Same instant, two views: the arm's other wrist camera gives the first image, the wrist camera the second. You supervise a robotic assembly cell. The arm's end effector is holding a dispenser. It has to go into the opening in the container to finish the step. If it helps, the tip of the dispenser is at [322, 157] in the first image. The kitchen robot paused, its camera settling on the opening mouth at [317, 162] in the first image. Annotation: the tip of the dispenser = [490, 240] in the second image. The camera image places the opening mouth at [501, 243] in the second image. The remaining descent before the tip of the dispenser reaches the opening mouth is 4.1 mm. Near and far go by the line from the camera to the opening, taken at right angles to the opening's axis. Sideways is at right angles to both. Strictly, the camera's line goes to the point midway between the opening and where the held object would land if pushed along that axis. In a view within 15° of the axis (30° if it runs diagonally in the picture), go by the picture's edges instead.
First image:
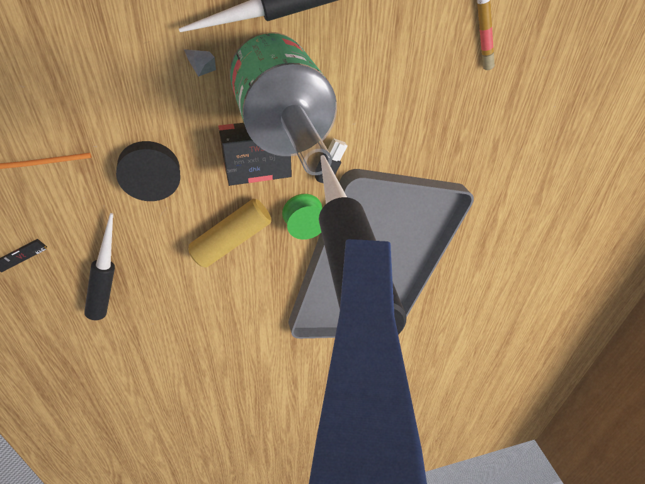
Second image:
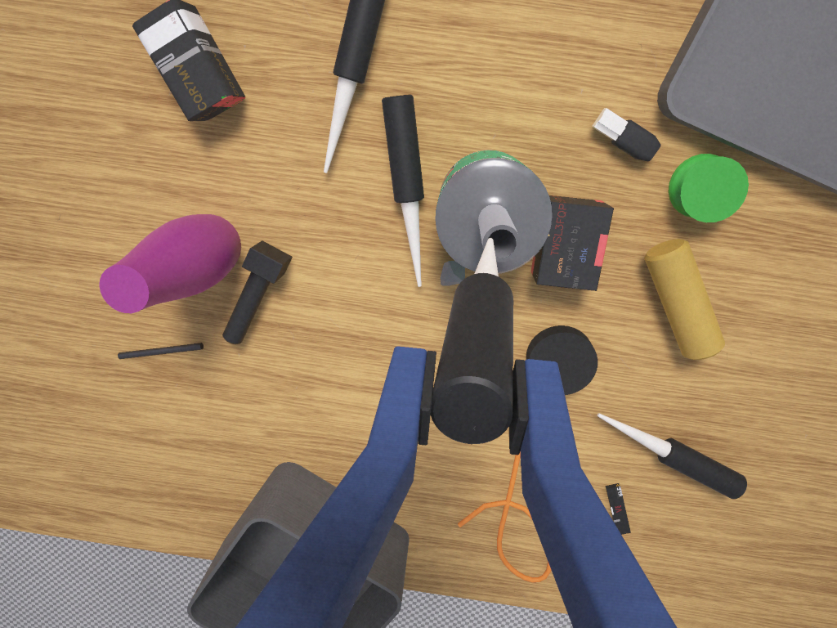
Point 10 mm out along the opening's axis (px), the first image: [322, 172]
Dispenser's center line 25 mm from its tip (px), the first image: [330, 181]
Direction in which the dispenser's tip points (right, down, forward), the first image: [-0.14, -0.59, 0.80]
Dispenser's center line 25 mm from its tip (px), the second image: [487, 264]
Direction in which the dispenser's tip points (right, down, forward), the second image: [0.15, -0.45, 0.88]
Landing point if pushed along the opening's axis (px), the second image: [489, 238]
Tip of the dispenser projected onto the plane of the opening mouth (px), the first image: [320, 153]

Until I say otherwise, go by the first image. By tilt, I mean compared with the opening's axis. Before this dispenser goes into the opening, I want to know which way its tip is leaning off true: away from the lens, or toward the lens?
Away from the lens

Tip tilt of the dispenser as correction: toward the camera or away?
As correction, the tip should be tilted 7° toward the camera.

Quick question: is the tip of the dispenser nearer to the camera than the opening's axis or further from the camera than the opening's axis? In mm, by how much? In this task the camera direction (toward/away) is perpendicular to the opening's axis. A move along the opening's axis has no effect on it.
Nearer, 3.8 mm

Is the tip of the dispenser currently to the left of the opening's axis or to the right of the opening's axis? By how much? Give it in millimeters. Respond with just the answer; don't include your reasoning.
Right, 3.5 mm

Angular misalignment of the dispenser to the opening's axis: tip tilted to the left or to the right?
Right

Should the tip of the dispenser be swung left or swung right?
It should be swung left.

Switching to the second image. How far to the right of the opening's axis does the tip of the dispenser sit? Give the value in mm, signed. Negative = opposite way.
-4.8

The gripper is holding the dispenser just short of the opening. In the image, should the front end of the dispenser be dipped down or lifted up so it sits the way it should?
down

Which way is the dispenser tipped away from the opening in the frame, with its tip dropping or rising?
rising
